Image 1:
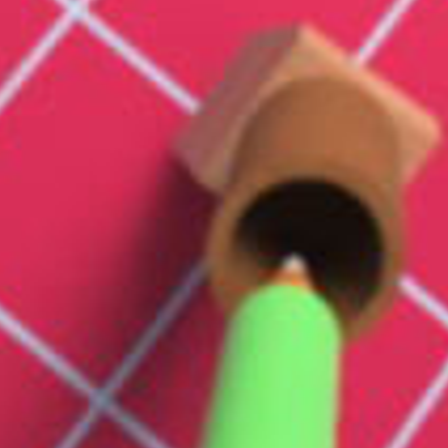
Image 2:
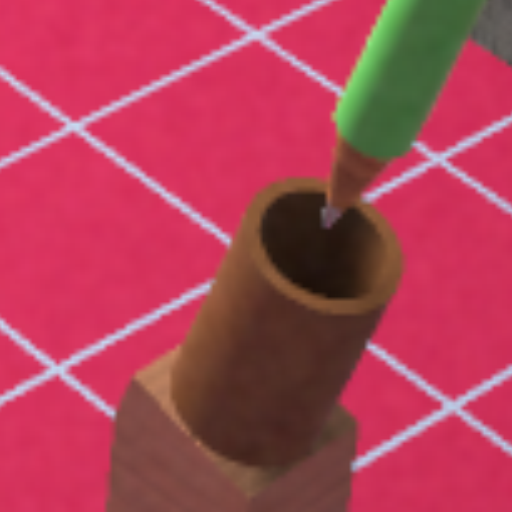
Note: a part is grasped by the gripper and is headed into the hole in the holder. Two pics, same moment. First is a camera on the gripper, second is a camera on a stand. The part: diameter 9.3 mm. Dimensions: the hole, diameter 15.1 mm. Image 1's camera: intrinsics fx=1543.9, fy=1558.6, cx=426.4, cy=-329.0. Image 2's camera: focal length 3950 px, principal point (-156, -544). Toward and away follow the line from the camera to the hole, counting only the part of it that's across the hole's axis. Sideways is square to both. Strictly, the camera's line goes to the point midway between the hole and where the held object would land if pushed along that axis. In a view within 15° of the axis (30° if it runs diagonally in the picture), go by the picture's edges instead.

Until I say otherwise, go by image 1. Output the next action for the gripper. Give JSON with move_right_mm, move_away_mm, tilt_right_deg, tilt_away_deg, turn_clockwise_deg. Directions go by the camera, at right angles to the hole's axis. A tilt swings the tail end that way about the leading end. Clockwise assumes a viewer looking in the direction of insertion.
{"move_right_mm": 1.1, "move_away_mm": 0.8, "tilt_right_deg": 0, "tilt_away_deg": 0, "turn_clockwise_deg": 0}
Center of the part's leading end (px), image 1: (293, 263)
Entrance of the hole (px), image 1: (306, 256)
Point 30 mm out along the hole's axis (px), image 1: (286, 406)
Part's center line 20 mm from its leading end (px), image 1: (279, 359)
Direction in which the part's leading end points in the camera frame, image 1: [-0.03, 0.00, 1.00]
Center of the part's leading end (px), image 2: (326, 224)
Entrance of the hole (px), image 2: (323, 244)
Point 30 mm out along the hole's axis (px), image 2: (410, 71)
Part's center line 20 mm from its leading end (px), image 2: (383, 108)
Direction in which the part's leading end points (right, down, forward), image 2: [-0.23, 0.74, 0.63]
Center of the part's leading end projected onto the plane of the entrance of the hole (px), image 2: (314, 248)
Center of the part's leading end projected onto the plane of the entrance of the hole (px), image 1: (296, 246)
